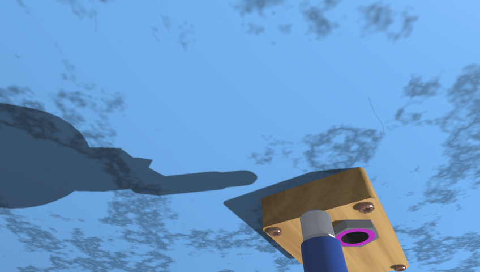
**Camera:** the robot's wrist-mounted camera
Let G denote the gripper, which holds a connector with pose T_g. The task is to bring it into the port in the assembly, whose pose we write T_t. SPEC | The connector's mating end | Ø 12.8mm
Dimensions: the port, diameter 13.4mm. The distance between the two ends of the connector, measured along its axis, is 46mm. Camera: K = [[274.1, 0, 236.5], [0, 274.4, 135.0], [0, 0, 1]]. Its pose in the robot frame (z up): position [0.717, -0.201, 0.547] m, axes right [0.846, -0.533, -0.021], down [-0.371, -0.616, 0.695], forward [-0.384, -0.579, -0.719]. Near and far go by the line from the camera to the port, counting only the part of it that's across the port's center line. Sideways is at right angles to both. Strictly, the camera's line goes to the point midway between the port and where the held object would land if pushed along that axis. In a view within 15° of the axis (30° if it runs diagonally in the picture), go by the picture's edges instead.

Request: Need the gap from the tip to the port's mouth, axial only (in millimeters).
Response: 1.4

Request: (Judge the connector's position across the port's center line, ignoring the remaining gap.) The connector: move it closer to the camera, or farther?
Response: Farther

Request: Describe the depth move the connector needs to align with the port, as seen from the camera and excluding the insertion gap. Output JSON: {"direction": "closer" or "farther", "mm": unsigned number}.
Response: {"direction": "farther", "mm": 31.8}

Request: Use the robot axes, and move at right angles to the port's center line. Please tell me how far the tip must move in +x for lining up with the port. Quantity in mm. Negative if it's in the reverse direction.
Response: 8.5

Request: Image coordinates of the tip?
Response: (314, 214)

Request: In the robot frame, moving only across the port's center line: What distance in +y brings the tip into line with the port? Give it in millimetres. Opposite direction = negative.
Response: -34.3

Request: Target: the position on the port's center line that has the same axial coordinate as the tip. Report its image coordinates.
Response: (355, 240)

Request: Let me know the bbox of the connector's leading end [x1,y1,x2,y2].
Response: [303, 208, 324, 219]

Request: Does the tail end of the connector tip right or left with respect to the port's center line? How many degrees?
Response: 0.0°

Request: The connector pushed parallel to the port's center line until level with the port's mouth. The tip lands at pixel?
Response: (313, 211)

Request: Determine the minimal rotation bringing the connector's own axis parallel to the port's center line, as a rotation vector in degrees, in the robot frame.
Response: [0, 0, 0]

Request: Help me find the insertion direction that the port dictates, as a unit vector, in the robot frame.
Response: [0.00, 0.00, -1.00]

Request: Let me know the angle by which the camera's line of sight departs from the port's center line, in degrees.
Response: 65.9

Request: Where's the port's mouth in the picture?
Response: (354, 237)

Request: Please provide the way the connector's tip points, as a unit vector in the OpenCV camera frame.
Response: [0.02, -0.69, 0.72]

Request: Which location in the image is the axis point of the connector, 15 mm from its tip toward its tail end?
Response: (320, 247)

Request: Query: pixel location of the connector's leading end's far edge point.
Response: (315, 218)

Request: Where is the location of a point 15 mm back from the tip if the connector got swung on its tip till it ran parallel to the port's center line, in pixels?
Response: (320, 247)

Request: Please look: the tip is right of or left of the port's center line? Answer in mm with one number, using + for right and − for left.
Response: -15.3

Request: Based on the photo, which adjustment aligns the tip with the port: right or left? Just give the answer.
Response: right

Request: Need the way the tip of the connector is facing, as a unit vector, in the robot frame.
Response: [0.00, 0.00, -1.00]
